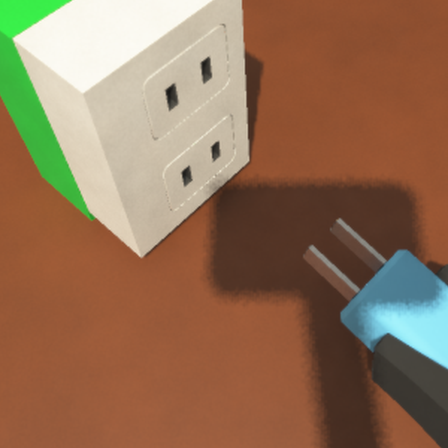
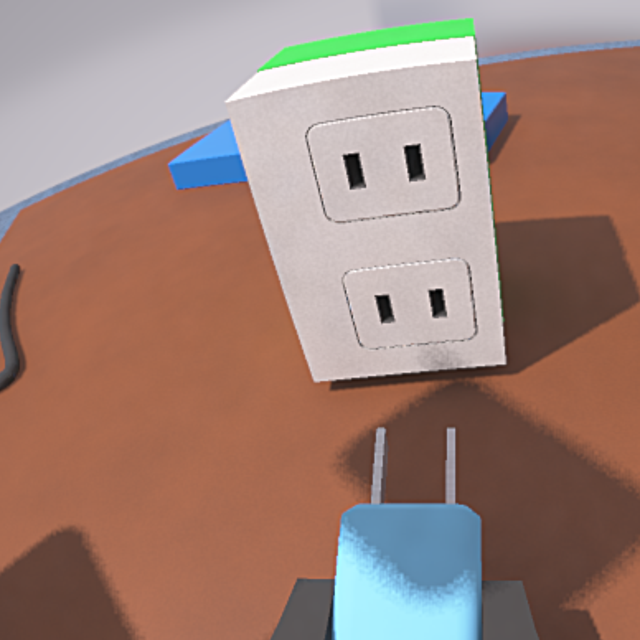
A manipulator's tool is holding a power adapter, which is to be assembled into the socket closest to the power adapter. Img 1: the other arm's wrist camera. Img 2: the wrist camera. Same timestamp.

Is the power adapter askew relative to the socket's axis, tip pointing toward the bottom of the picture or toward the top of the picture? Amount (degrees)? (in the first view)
Up, 6°

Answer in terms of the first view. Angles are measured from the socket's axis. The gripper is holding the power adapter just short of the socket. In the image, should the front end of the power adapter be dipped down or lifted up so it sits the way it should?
down

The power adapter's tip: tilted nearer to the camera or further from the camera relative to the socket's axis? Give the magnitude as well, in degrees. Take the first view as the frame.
Nearer, 10°

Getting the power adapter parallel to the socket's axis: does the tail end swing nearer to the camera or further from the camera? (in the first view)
Nearer

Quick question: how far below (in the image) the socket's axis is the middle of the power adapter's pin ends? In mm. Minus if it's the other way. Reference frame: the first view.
-3.8

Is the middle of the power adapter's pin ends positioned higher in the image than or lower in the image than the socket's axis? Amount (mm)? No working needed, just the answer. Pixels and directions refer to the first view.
Higher, 3.8 mm

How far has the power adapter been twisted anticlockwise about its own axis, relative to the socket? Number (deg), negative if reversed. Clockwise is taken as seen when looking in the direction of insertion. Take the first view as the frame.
-6
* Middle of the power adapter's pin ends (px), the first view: (320, 237)
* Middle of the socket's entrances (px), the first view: (201, 163)
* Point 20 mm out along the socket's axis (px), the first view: (249, 199)
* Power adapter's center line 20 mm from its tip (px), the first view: (373, 286)
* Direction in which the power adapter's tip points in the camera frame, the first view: [-0.72, -0.66, 0.23]
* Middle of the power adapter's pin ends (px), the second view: (417, 436)
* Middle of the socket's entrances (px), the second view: (411, 306)
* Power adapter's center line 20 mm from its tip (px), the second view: (413, 535)
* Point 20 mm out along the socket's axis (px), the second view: (405, 359)
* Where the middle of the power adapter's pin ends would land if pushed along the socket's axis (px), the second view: (426, 301)
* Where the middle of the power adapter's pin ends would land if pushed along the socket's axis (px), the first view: (209, 154)

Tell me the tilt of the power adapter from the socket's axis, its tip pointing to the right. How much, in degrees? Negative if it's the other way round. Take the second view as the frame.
-1

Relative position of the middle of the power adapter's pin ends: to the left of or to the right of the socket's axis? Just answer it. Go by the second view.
Right

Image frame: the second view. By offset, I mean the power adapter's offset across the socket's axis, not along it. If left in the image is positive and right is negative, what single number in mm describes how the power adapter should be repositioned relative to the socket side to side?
+3.4 mm
